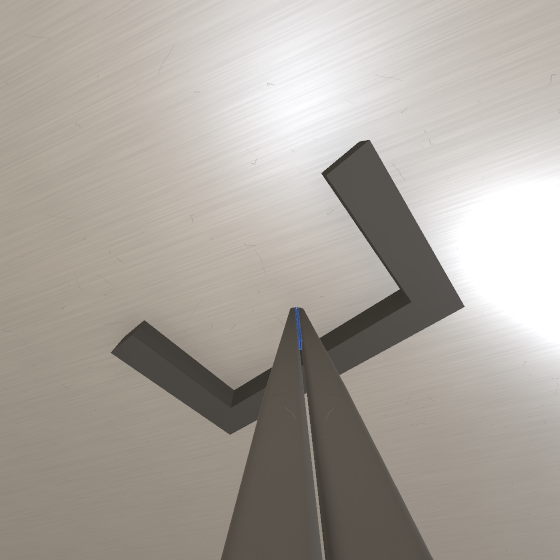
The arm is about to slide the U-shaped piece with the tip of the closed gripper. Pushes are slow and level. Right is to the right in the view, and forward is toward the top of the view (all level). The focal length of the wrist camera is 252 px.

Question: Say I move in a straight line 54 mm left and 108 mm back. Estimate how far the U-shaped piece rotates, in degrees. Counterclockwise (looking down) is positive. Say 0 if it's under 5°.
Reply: 9

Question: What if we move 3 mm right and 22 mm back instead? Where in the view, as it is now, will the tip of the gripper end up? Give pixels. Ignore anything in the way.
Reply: (300, 342)

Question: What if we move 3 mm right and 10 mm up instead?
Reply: (303, 322)

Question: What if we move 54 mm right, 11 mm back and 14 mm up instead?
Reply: (404, 344)
